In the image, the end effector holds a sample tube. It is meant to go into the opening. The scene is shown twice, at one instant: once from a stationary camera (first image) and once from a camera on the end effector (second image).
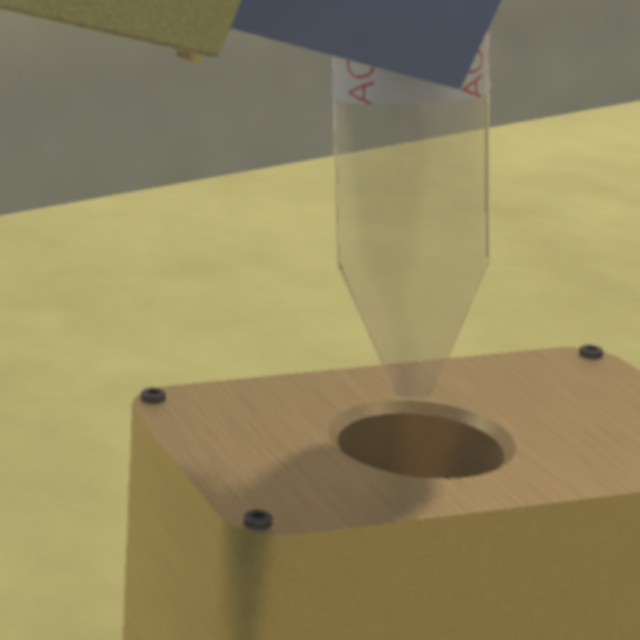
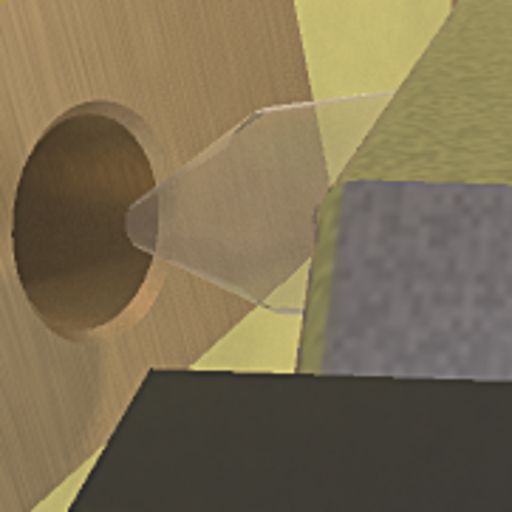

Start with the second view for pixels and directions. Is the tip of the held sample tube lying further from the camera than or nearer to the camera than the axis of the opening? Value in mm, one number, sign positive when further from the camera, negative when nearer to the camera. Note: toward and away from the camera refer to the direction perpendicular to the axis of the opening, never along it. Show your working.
The second view: tip at (143, 224), opening at (101, 222)
The first view: tip at (414, 393), opening at (421, 437)
Let g be the gap along the axis, d the offset away from the second view's camera, and s the offset downward in the second view
s ≈ -0.1 mm
In the second view it looks 5.6 mm out along the axis: 0.78 g + 0.63 d = 5.6
In the first view it looks -2.2 mm across the axis (right is positive): 1.0 d + 0.02 s = -2.2
Solving: g = 9.0 mm, d = -2.2 mm
So: -2.2

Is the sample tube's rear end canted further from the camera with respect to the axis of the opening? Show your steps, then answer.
Tip at (143, 224)
20 mm back along its center line: (257, 213)
If it were straight, that would be at (266, 232)
The difference has a component of 8.7 px nearer to the camera
At about 4.17 px/mm, that's 8.7 / 4.17 = 2.1 mm
Its rear end leans asin(2.1 / 20) = 6° that way, so its tip points further from the camera
So: no
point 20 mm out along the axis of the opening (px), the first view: (431, 339)
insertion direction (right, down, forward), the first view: [-0.02, 0.93, 0.37]
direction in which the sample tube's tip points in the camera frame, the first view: [0.06, 0.97, 0.23]
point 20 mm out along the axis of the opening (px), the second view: (219, 229)
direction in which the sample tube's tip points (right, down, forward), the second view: [-0.90, 0.08, 0.42]
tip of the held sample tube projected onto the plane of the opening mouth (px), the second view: (91, 221)
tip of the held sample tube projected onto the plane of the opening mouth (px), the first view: (409, 436)
